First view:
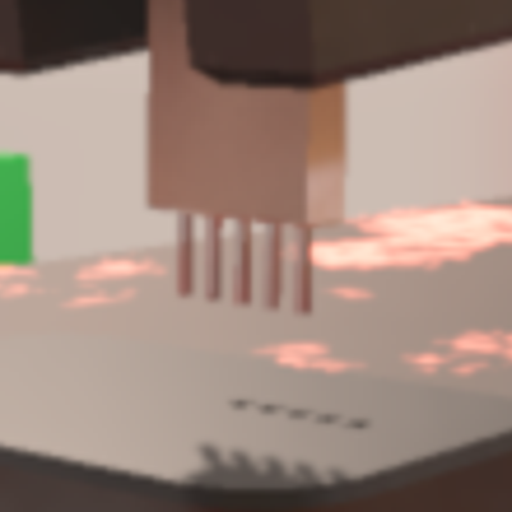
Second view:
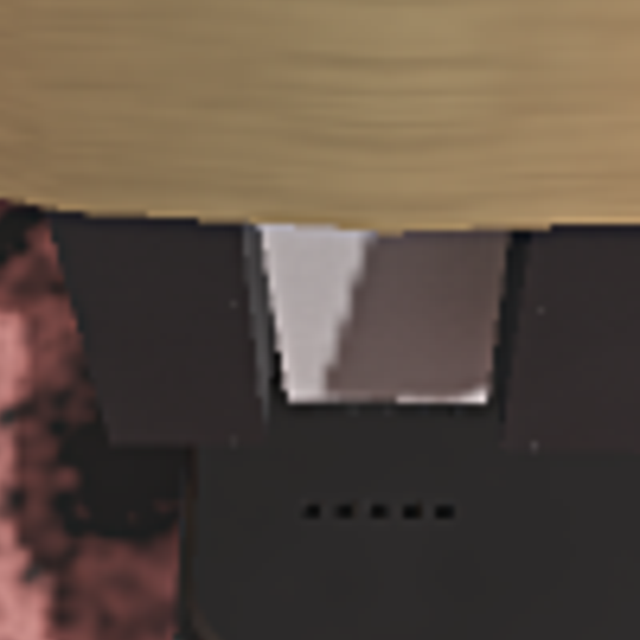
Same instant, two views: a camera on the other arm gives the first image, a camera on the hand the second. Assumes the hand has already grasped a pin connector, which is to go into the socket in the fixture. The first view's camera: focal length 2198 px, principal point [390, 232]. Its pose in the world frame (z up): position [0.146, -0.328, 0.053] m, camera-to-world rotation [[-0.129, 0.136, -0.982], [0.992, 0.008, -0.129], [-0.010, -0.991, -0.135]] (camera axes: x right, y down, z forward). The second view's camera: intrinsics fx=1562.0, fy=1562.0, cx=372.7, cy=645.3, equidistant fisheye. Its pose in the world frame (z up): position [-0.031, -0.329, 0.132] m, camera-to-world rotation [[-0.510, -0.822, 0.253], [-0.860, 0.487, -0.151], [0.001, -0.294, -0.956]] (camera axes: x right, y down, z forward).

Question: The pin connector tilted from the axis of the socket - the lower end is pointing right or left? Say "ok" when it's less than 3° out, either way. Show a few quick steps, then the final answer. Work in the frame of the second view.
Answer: Lower end at [388, 411]
20 mm back along its center line: [386, 282]
If it were straight, that would be at [391, 271]
The difference has a component of 4.6 px left
At about 16.38 px/mm, that's 4.6 / 16.38 = 0.3 mm
Its tail end leans asin(0.3 / 20) = 1° that way, so its lower end points right
Final answer: ok
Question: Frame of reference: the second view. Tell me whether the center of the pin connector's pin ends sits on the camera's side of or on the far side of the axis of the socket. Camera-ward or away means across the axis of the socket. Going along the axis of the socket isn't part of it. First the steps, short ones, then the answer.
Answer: The second view: lower end at [388, 411], socket at [377, 508]
The first view: lower end at [241, 304], socket at [298, 413]
Let g be the gap along the axis, d the offset away from the second view's camera, and s the offset to the right in the second view
s ≈ 0.7 mm
In the second view it looks 7.1 mm out along the axis: 0.38 g + 0.93 d - 0.01 s = 7.1
In the first view it looks 7.0 mm out along the axis: 0.98 g - 0.16 d + 0.14 s = 7.0
Solving: g = 7.8 mm, d = 4.5 mm
Final answer: far side
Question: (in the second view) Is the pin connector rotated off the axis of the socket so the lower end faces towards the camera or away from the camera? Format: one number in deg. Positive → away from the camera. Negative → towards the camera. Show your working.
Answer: Lower end at [388, 411]
20 mm back along its center line: [386, 282]
If it were straight, that would be at [391, 271]
The difference has a component of 10.8 px towards the camera
At about 13.96 px/mm, that's 10.8 / 13.96 = 0.8 mm
Its tail end leans asin(0.8 / 20) = 2° that way, so its lower end points away from the camera
Final answer: 2
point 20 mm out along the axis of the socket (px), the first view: [293, 107]
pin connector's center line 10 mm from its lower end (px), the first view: [244, 147]
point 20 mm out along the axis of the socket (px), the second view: [378, 391]
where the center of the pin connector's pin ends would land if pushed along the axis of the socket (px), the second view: [387, 455]
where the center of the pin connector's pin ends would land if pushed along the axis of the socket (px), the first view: [244, 424]
